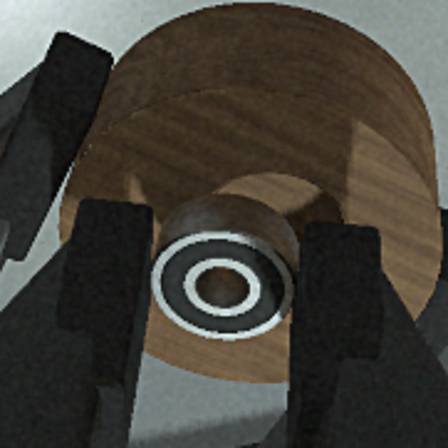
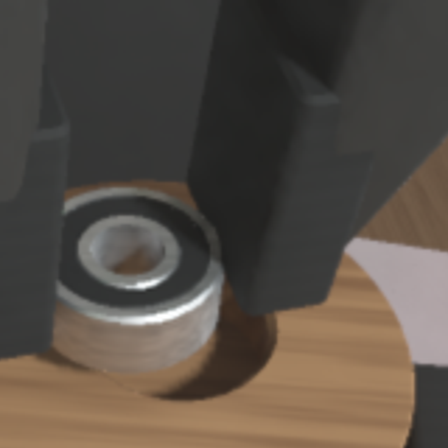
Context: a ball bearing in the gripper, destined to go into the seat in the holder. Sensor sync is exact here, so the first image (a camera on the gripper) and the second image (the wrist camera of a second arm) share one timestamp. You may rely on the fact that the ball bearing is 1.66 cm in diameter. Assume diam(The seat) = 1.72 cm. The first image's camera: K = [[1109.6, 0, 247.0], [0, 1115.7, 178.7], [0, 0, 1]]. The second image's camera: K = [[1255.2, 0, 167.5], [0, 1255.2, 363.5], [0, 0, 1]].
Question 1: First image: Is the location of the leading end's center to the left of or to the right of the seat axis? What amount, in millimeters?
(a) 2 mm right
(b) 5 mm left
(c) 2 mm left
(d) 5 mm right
b
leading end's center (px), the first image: [228, 250]
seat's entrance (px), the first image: [273, 234]
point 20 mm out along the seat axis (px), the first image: [260, 357]
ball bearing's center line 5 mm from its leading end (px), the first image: [223, 278]
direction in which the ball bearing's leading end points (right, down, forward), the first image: [0.08, -0.59, 0.80]
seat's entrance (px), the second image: [177, 322]
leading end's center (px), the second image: [125, 302]
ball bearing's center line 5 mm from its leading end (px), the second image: [127, 262]
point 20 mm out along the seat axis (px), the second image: [194, 154]
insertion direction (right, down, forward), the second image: [-0.06, 0.65, 0.76]
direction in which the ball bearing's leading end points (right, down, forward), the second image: [-0.06, 0.66, 0.75]
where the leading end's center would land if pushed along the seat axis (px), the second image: [123, 331]
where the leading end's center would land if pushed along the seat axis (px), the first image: [231, 228]
